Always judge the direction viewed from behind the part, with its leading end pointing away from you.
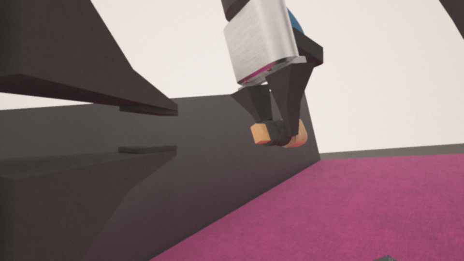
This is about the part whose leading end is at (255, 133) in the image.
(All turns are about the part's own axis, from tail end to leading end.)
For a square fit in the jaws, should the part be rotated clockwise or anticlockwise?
Anticlockwise
